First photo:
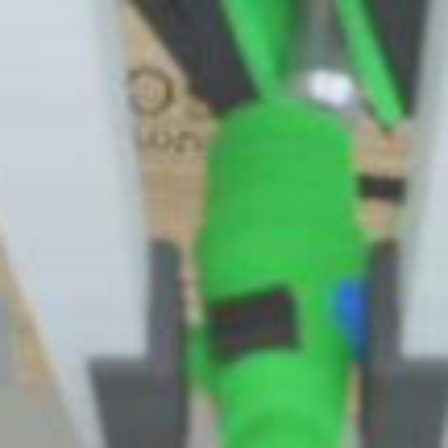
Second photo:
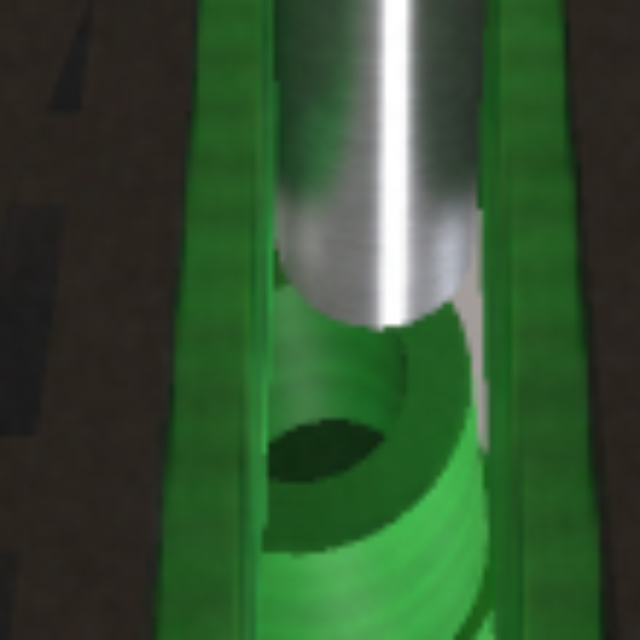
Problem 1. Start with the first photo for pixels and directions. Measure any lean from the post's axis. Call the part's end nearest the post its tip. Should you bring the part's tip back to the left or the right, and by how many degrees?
The right, 4.8°
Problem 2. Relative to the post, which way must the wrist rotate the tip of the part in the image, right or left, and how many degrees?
Right, 4.8 degrees
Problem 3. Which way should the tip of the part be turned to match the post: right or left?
Right
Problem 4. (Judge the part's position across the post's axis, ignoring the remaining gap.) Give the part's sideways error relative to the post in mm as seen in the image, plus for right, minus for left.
-3.0 mm
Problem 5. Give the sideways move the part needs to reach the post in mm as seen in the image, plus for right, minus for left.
+3.0 mm
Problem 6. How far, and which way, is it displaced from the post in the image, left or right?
3.0 mm left
